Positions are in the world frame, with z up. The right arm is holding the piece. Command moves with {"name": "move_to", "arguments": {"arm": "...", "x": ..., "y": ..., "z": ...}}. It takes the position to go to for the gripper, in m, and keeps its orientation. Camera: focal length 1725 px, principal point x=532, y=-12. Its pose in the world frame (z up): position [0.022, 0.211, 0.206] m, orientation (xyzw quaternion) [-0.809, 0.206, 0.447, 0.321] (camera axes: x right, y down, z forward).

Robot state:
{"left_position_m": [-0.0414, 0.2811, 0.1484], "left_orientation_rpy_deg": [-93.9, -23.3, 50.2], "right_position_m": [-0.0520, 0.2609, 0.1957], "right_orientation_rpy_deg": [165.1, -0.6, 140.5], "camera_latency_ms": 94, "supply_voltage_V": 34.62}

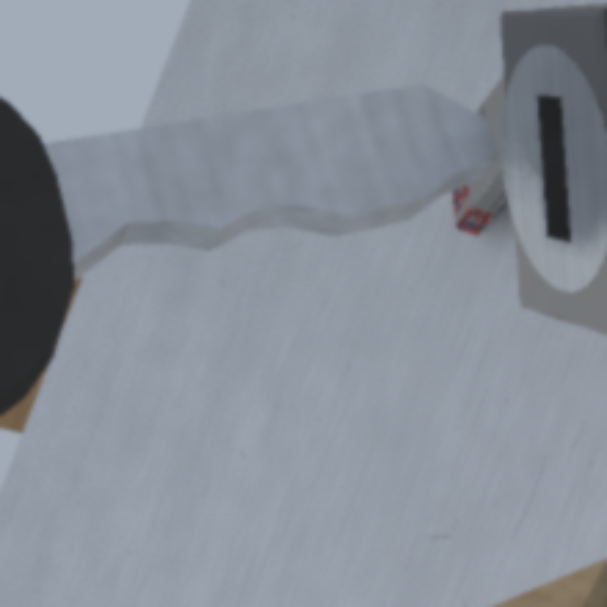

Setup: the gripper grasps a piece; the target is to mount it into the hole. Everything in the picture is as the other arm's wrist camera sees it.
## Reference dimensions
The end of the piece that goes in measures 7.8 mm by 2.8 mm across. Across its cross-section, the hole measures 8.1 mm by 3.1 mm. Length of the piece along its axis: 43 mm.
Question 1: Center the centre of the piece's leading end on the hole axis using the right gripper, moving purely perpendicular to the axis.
{"name": "move_to", "arguments": {"arm": "right", "x": -0.0502, "y": 0.2580, "z": 0.1952}}
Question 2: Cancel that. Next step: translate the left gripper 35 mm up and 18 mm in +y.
{"name": "move_to", "arguments": {"arm": "left", "x": -0.0414, "y": 0.2991, "z": 0.1834}}
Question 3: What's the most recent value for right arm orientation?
[165.1, -0.6, 140.5]
